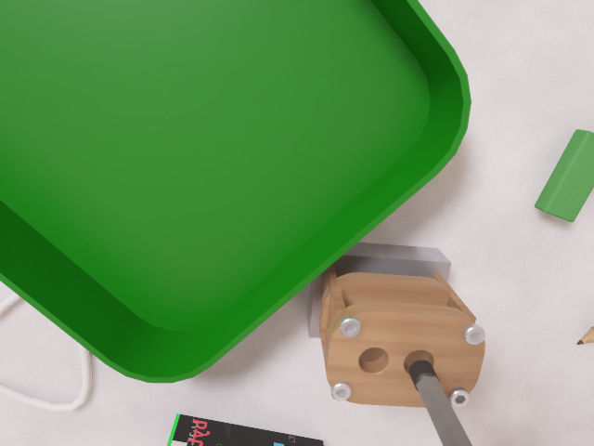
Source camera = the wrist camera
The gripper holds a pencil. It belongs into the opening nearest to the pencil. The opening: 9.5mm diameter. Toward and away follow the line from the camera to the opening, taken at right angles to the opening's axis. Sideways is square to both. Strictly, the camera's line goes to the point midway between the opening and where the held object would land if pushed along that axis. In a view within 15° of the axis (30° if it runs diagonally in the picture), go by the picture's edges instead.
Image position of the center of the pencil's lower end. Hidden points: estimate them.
[419, 368]
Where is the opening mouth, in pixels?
[419, 363]
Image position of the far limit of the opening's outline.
[424, 374]
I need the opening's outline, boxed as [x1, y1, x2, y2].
[404, 350, 433, 376]
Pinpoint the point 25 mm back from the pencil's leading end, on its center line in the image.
[447, 425]
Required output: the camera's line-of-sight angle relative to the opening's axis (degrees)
38 degrees
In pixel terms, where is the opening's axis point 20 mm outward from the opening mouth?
[440, 407]
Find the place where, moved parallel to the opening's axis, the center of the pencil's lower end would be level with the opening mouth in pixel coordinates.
[418, 366]
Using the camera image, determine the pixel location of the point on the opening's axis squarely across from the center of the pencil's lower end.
[420, 365]
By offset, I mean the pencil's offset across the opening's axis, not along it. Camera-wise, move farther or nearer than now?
Nearer
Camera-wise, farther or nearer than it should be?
Farther
